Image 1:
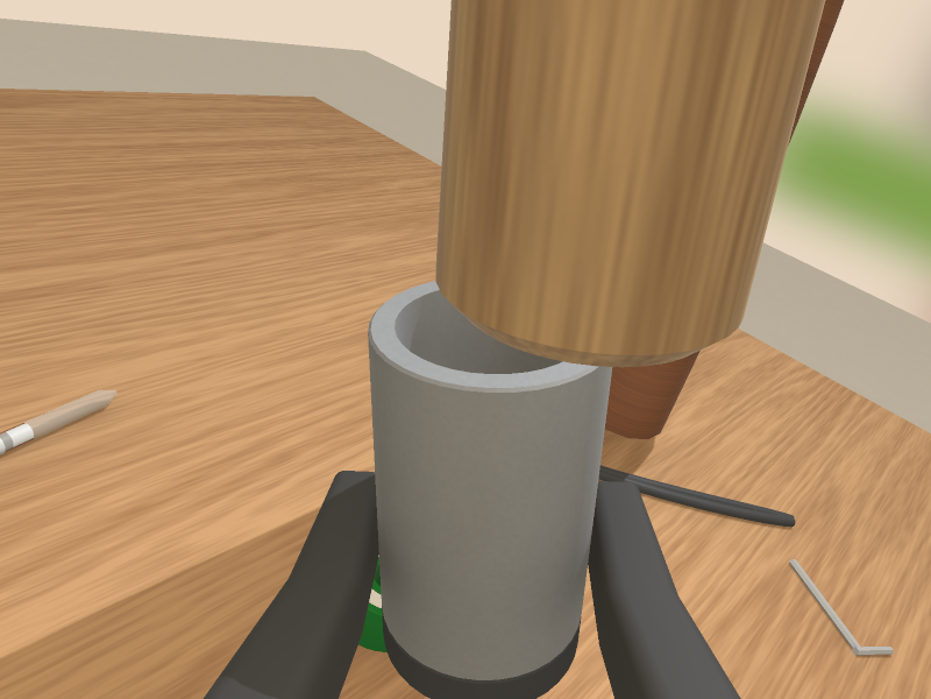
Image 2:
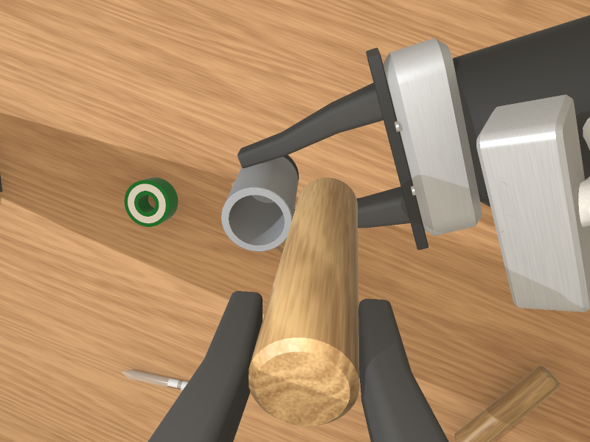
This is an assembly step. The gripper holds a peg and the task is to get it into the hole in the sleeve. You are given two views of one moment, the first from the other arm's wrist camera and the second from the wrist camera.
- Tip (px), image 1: (583, 307)
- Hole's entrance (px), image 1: (491, 324)
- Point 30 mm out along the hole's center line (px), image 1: (499, 97)
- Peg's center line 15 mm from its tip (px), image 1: (612, 118)
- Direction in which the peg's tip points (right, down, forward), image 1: [-0.07, 0.89, 0.46]
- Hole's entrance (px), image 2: (256, 220)
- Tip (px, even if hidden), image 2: (327, 204)
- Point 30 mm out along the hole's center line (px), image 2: (247, 252)
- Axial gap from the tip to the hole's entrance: 20.9 mm
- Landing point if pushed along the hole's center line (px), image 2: (327, 185)
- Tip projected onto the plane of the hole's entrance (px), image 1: (563, 506)
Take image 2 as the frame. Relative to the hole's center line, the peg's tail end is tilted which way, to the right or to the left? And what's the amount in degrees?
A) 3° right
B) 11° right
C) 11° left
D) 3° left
D
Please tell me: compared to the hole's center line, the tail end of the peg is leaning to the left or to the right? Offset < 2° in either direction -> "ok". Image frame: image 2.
Left
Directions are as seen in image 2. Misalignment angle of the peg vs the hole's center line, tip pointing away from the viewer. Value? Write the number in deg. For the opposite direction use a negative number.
2
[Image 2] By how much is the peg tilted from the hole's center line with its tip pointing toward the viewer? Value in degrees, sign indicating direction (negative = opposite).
-2
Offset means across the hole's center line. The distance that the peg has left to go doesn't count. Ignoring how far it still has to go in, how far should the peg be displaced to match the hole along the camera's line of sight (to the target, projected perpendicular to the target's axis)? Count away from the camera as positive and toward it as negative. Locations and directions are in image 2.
+23.5 mm
